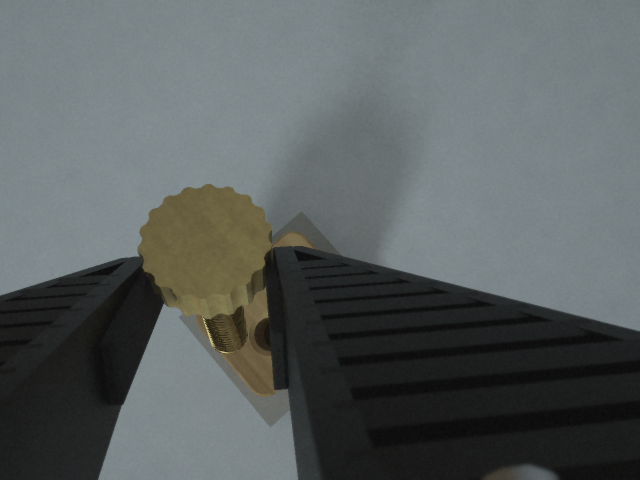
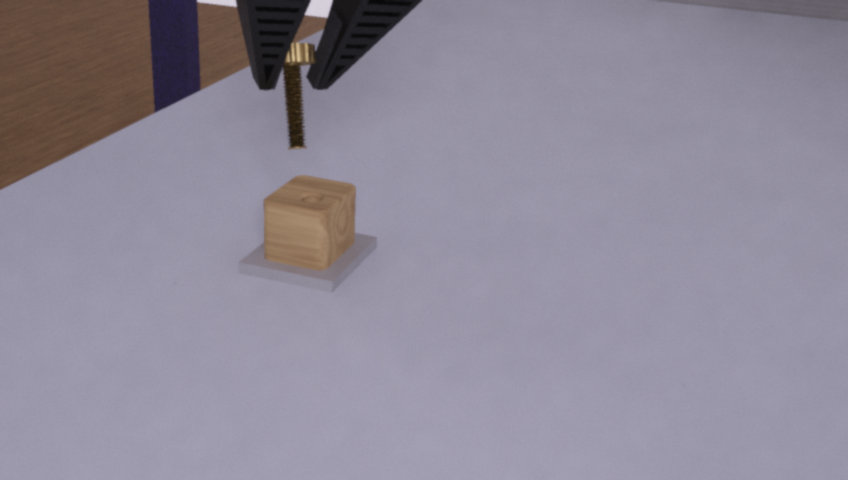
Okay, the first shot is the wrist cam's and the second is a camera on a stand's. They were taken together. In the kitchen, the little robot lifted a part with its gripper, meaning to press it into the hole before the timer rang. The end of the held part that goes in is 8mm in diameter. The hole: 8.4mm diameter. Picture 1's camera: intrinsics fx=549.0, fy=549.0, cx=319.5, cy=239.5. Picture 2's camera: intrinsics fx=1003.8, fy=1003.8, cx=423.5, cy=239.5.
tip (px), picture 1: (228, 336)
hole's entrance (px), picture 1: (270, 334)
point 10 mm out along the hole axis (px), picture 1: (266, 333)
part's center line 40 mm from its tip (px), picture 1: (205, 238)
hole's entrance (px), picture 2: (311, 197)
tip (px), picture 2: (297, 148)
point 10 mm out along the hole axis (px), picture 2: (311, 174)
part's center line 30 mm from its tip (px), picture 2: (292, 72)
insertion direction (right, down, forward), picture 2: [-0.05, 0.91, 0.41]
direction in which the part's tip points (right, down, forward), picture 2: [0.06, 1.00, 0.08]
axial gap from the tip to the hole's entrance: 21.8 mm
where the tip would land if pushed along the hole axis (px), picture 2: (297, 200)
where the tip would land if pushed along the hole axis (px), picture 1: (244, 336)
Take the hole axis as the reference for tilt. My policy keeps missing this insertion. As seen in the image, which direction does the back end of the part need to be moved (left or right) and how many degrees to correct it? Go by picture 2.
Right, 4 degrees
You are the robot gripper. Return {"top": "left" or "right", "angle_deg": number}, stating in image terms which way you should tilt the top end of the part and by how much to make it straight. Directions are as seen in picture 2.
{"top": "right", "angle_deg": 4}
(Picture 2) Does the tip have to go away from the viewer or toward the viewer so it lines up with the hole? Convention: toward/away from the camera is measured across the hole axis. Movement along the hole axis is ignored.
away
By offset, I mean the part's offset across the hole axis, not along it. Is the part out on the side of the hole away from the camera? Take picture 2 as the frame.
No
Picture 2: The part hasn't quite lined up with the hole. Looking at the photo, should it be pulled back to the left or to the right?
It should be pulled back to the right.
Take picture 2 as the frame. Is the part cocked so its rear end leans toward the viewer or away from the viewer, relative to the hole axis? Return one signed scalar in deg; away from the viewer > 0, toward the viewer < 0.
20
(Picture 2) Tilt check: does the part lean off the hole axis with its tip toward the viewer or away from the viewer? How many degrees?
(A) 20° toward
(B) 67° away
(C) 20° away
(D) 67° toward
A
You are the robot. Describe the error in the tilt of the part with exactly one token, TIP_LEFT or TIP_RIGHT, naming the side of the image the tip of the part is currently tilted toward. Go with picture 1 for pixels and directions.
TIP_LEFT
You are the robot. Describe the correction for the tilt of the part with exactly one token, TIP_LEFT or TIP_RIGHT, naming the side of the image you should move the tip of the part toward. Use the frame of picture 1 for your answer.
TIP_RIGHT
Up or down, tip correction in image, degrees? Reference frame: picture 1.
Up 20°
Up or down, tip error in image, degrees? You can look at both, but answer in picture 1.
Down 20°
